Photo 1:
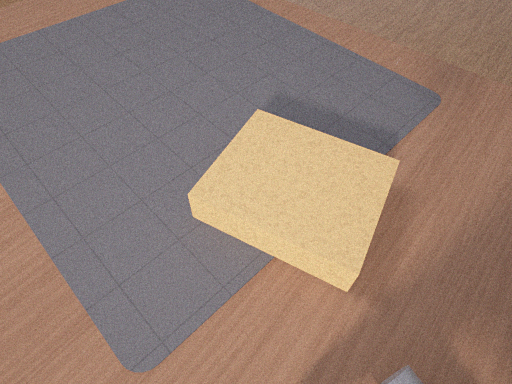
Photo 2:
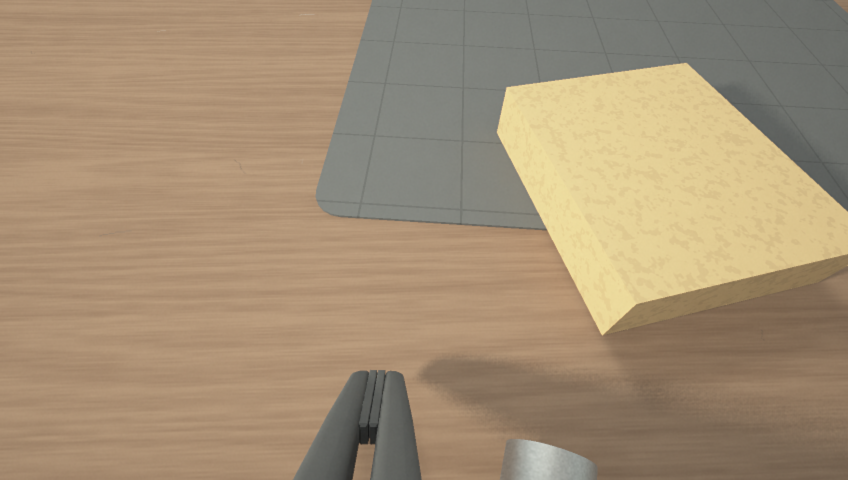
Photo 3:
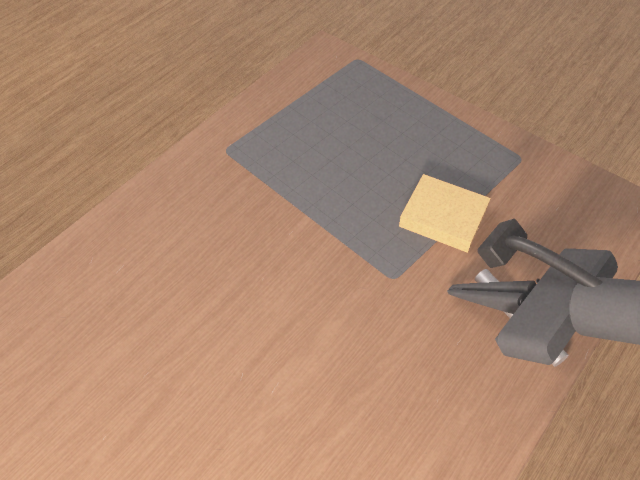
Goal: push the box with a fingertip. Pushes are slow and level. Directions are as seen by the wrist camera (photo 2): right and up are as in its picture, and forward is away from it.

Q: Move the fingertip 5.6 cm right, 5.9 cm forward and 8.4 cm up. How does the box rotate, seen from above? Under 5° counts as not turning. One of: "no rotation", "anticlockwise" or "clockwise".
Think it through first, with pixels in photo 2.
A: The push goes from [377, 377] to [532, 120].
In photo 2, it goes mostly up.
The center of mass is at [650, 177]. Projected to the push's height, it's at [648, 181].
The push's line passes left of the center of mass.
Pushing up, left of the center of mass, turns it clockwise.
Answer: clockwise

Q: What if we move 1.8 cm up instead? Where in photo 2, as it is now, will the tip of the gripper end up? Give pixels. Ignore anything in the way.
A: [377, 306]

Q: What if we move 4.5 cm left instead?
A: [202, 377]

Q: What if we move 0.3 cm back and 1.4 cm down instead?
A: [376, 436]
